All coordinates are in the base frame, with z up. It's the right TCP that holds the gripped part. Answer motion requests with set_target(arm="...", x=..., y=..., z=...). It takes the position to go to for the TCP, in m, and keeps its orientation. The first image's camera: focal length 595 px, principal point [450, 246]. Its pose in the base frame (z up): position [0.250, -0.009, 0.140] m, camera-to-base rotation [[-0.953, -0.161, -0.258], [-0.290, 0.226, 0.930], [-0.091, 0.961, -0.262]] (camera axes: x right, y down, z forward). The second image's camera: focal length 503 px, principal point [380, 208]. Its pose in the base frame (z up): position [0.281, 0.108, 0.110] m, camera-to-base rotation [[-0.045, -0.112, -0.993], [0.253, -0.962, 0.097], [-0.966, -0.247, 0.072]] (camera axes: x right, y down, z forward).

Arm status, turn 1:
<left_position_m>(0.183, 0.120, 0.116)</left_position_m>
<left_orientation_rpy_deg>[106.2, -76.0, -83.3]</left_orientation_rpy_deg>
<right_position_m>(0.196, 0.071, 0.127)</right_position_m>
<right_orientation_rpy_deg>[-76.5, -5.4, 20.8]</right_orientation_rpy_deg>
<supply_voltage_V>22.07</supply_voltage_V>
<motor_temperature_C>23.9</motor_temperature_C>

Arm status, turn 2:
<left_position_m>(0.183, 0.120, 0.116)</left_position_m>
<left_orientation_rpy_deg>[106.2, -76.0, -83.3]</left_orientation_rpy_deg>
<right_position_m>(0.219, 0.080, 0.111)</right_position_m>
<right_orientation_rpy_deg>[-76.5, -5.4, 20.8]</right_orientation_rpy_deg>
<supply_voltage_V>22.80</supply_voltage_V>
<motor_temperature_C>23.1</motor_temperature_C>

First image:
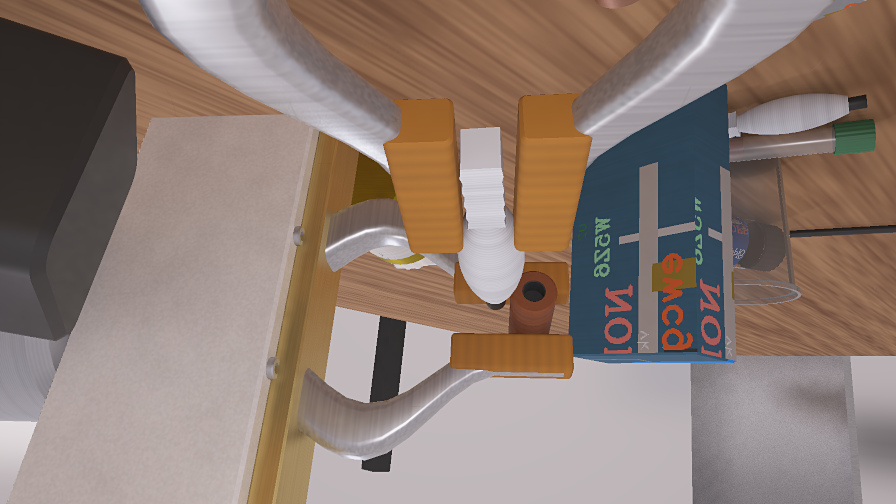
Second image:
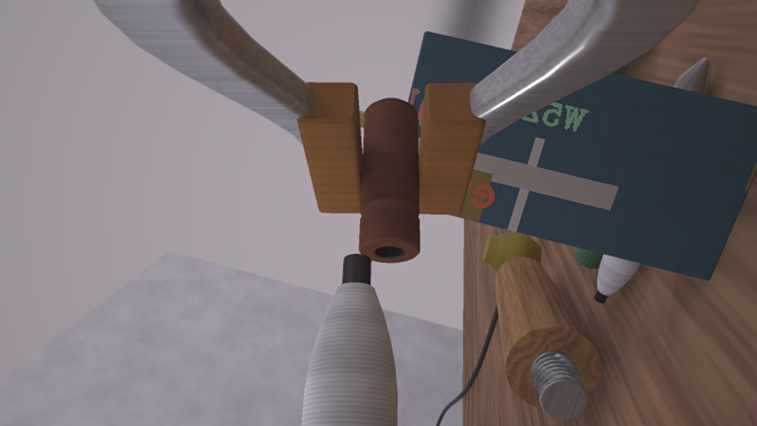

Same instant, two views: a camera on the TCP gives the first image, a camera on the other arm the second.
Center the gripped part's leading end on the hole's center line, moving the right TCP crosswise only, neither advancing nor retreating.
set_target(arm="right", x=0.211, y=0.078, z=0.106)
